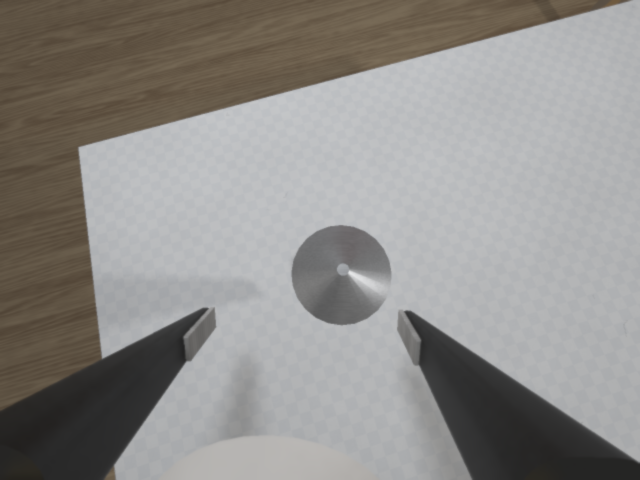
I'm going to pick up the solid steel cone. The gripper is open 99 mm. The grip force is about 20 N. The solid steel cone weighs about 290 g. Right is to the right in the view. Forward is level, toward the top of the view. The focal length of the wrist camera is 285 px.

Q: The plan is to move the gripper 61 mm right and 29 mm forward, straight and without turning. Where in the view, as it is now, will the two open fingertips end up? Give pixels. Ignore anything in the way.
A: (327, 264) and (503, 266)

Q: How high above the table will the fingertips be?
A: 58 mm

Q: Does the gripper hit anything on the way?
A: No

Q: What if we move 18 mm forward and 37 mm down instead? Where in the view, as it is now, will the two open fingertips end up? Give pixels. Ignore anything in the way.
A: (238, 287) and (382, 289)

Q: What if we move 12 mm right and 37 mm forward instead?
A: (242, 250) and (415, 252)
